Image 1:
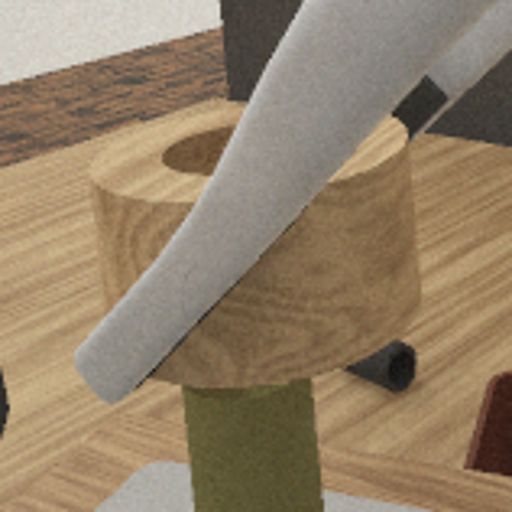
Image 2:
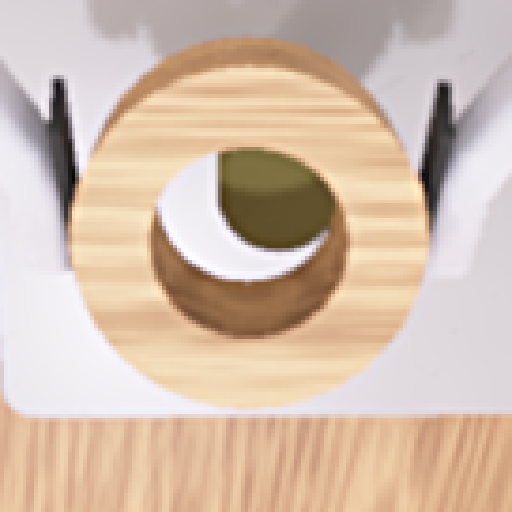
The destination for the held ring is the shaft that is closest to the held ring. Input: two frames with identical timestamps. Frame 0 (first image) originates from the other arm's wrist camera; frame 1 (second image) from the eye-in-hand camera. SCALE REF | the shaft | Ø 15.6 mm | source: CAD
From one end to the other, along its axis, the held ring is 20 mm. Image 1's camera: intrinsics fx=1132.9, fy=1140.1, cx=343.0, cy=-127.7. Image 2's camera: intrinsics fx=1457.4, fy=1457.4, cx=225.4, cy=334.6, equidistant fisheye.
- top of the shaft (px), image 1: [245, 366]
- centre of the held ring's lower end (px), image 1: [266, 309]
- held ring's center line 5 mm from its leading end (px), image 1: [262, 269]
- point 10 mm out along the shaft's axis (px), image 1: [237, 285]
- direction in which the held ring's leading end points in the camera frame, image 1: [0.09, 0.99, 0.05]
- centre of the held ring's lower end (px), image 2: [247, 194]
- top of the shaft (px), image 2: [278, 193]
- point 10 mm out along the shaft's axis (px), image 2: [281, 215]
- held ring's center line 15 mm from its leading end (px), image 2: [248, 230]
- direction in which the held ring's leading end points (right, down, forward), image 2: [0.00, -0.35, 0.94]
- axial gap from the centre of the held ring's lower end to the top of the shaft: 5 mm
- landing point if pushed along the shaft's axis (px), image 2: [247, 183]
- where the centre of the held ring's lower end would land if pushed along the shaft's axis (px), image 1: [270, 352]
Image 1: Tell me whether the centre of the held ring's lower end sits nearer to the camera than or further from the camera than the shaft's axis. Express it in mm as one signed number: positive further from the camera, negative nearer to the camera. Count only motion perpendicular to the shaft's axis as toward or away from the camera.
+3
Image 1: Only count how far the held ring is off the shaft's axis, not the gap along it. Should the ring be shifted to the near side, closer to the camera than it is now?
Yes
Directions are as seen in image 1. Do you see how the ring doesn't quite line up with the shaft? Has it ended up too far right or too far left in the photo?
It's ended up too far right.
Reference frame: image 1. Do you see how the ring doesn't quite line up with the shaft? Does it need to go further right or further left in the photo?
It needs to go further left.
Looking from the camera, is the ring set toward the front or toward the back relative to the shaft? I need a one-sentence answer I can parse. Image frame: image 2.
It is set toward the front.
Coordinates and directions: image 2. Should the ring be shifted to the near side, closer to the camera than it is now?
No
